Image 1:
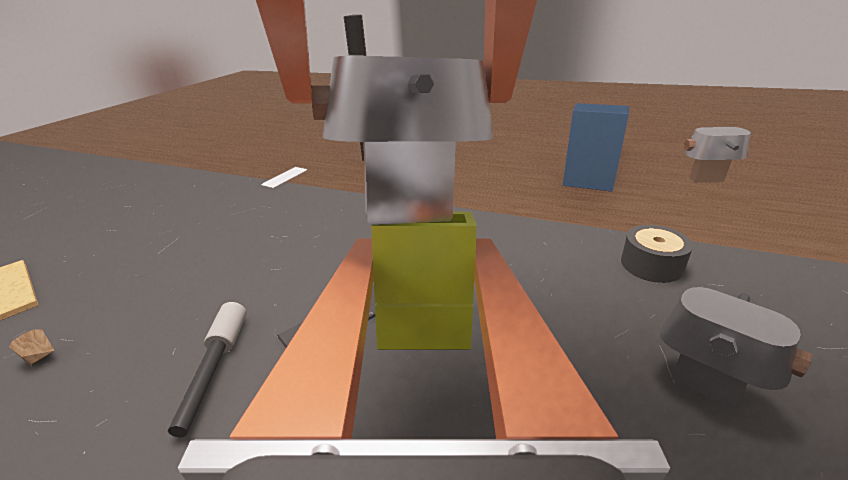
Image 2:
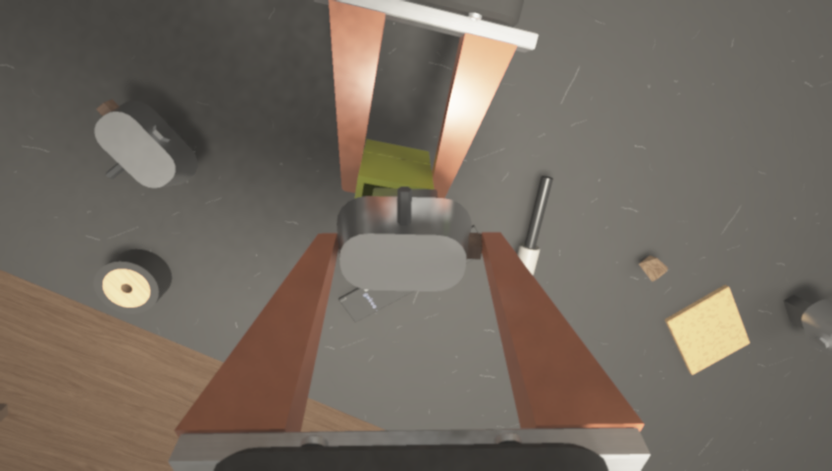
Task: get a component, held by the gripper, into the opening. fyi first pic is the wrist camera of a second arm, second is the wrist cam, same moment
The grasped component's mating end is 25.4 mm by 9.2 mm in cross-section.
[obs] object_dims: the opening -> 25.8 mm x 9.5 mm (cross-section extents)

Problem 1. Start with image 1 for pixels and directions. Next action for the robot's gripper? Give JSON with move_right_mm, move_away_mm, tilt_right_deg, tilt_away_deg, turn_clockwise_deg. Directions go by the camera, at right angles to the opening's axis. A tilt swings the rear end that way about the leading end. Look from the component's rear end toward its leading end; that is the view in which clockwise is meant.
{"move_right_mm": 4.8, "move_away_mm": 1.4, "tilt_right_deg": -1, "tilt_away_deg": -1, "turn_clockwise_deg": 11}
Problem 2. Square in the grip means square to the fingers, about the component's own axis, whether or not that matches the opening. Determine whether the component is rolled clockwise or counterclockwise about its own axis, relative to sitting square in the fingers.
Clockwise
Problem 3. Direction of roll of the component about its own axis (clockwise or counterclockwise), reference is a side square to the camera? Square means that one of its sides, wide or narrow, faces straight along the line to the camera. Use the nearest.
Counterclockwise
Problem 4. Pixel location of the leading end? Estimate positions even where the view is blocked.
(408, 218)
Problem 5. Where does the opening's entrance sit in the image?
(423, 218)
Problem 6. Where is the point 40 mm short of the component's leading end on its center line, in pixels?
(409, 79)
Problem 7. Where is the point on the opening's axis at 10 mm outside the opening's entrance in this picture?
(423, 186)
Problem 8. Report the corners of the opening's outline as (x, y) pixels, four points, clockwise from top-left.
(383, 213), (464, 213), (467, 223), (380, 223)
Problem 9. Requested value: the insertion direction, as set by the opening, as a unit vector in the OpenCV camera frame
[0.00, 0.94, 0.35]
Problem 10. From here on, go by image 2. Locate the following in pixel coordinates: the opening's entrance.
(393, 198)
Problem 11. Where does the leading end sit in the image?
(405, 198)
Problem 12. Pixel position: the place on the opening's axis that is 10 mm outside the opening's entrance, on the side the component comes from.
(392, 210)
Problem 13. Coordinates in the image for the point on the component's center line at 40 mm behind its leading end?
(403, 255)
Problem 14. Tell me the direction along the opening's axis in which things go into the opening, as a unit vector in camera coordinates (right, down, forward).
[-0.02, -0.54, 0.84]
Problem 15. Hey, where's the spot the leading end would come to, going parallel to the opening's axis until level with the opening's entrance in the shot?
(405, 197)
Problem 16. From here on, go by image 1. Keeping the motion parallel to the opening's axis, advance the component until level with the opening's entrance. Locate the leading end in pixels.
(408, 219)
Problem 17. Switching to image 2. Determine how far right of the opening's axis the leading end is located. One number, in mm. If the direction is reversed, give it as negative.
+5.0
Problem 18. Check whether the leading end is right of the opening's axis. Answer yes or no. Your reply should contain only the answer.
Yes
